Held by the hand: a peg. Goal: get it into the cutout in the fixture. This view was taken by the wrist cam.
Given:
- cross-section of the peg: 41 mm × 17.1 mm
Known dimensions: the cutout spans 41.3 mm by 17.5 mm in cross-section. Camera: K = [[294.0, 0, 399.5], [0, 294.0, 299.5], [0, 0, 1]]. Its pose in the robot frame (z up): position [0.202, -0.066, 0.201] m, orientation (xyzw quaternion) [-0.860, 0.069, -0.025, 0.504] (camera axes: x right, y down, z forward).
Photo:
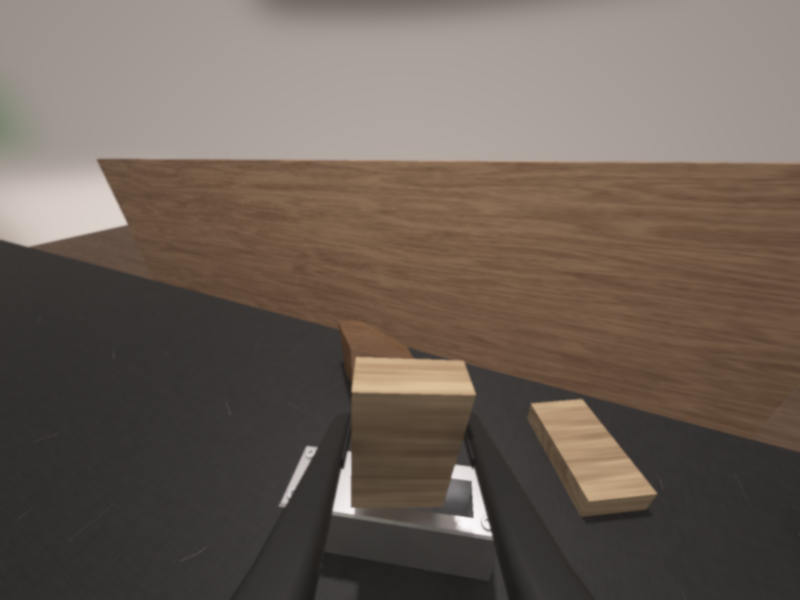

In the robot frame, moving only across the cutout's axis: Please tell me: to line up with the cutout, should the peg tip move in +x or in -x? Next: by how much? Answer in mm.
17.2 mm +x

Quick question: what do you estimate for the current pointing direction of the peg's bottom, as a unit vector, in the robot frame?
[-0.11, 0.01, -0.99]

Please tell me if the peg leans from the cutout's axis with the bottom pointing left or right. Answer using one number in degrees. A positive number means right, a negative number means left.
-6.5

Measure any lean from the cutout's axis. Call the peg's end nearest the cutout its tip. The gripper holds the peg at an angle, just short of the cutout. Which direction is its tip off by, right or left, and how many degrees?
Left, 6.5 degrees

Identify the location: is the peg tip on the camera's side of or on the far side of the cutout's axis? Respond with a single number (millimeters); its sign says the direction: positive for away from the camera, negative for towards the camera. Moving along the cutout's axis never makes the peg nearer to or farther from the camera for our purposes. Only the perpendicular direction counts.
-4.9

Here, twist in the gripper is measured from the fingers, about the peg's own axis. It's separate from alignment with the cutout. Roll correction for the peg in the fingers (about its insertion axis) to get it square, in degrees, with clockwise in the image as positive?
3.0°

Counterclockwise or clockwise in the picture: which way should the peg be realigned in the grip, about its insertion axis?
clockwise

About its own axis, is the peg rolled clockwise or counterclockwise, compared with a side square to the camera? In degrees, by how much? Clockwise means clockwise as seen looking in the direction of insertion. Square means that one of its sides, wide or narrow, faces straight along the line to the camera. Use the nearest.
10.9 deg counterclockwise

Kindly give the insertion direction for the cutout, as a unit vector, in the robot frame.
[0.00, 0.00, -1.00]

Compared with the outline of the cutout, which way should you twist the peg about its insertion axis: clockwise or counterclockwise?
Twist it clockwise.

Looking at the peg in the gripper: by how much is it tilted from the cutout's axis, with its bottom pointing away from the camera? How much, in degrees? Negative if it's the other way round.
-0.8

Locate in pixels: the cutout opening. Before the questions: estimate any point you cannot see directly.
(430, 492)

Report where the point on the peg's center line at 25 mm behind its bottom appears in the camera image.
(401, 454)

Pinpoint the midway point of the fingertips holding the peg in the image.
(406, 416)

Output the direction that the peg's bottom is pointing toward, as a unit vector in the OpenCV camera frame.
[-0.09, 0.87, 0.48]

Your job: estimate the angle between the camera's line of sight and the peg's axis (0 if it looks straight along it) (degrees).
29.0

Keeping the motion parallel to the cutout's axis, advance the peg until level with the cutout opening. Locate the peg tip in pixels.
(397, 502)

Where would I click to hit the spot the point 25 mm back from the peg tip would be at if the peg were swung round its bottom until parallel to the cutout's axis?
(394, 454)
